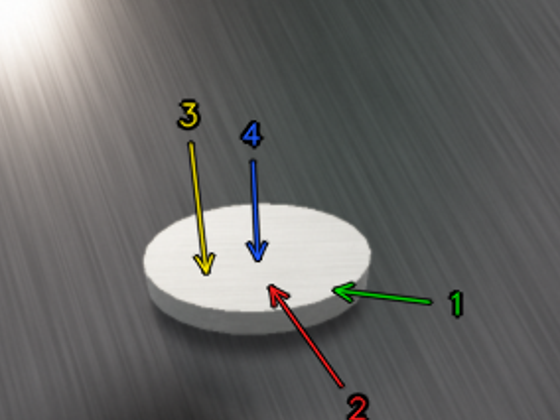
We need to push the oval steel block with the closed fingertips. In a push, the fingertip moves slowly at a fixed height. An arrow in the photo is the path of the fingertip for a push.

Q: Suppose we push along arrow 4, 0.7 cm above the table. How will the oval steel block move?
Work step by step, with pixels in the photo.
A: The push goes from (252, 161) to (257, 259).
In the photo, it goes mostly down.
The center of mass is at (257, 268).
The push's line passes through the center of mass.
Pushing down, through the center of mass, slides it with almost no turn.
Answer: It slides along with almost no turn.
